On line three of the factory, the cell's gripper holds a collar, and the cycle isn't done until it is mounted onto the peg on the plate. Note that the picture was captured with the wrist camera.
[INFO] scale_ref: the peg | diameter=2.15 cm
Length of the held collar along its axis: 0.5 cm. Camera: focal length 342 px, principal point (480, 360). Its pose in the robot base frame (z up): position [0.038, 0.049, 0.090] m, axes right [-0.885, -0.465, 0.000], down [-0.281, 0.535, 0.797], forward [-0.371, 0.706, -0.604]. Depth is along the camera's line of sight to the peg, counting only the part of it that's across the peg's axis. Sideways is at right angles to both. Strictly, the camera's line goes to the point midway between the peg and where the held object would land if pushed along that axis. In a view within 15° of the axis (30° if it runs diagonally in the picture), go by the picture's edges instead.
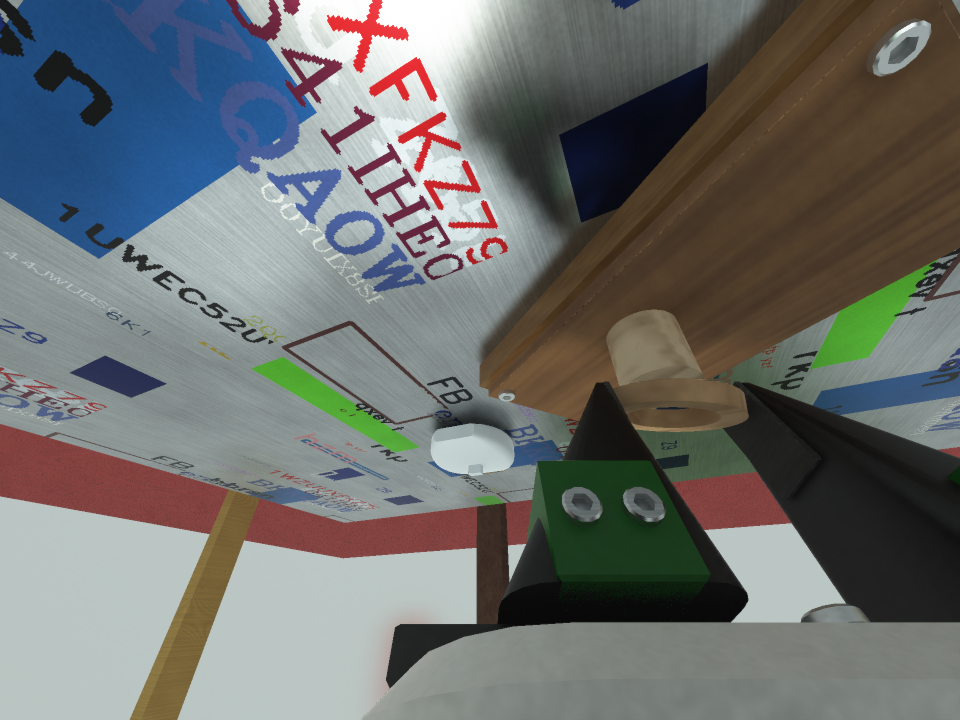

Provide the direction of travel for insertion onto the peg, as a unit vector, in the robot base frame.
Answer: [0.00, 0.00, -1.00]
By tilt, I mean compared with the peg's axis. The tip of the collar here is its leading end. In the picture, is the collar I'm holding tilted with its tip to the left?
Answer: No
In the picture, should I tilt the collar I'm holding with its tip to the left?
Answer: Yes
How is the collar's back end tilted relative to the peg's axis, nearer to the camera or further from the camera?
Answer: further
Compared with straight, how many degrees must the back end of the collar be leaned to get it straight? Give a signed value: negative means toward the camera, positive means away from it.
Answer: -10°
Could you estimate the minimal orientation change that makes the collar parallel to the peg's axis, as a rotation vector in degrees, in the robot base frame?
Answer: [16, 1, 0]
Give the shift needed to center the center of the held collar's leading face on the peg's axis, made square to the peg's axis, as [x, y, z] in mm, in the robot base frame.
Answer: [-3.9, 2.9, 0.0]
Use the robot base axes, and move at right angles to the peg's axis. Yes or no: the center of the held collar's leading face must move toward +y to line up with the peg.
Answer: yes
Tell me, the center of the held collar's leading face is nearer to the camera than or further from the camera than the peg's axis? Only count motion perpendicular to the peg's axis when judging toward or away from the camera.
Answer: nearer
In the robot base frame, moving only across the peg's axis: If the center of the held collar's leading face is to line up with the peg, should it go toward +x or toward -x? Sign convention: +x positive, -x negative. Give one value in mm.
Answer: -4
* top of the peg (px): (661, 388)
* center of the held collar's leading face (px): (667, 398)
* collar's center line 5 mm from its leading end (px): (669, 417)
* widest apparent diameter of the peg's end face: 83 px
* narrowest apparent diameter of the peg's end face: 36 px
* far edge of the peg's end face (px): (667, 404)
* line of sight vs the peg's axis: 62 degrees
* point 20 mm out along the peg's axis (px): (687, 456)
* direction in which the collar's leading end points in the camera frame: [0.11, -0.92, 0.37]
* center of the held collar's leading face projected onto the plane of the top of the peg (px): (660, 379)
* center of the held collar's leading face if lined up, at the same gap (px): (668, 406)
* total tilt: 16 degrees
